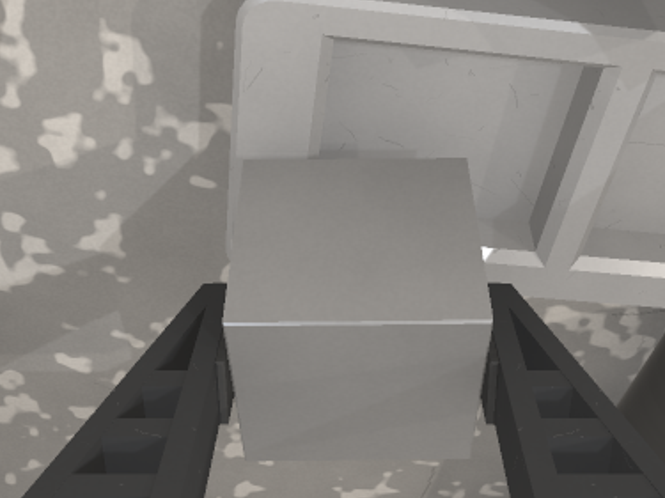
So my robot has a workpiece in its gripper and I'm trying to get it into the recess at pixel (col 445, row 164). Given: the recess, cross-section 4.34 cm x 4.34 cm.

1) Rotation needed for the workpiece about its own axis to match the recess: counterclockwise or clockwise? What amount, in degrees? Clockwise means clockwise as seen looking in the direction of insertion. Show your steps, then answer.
Across its leading end, its midline runs from (252, 233) to (458, 231)
Matched to the recess, that would run from (252, 225) to (456, 240)
So it's rolled about 7° counterclockwise
So: clockwise, 7°

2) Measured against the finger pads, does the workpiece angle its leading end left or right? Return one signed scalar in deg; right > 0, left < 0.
-1

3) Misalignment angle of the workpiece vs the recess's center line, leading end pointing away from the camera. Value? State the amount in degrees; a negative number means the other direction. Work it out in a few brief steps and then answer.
If it were straight, the workpiece would be seen about 46° from end-on
It's seen about 48° from end-on
Its tail end leans 48 - 46 = 2° farther from the camera, so its leading end points closer to the camera
So: -2

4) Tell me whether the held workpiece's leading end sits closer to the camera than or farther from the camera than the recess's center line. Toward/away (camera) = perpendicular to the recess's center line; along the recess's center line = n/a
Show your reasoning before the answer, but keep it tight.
Leading end at (355, 232), recess at (445, 164)
Gap along the axis ≈ 1.7 mm
Pushed straight in, it lands at (355, 226)
Its miss has a component of 57.1 px farther from the camera
Scale that way ≈ 4.08 px/mm
Offset = 57.1 / 4.08 = 14.0 mm
So: farther

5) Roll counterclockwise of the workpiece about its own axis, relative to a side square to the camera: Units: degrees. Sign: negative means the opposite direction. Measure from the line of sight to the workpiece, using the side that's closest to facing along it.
-1

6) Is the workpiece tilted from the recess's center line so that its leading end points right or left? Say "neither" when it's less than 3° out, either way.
neither

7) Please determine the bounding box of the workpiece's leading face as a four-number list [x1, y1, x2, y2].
[243, 156, 466, 298]

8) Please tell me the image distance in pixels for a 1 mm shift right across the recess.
5.8

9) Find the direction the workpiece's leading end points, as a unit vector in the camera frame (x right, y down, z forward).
[-0.01, -0.64, 0.77]

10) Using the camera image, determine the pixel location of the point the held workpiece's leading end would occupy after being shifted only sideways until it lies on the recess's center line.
(446, 170)
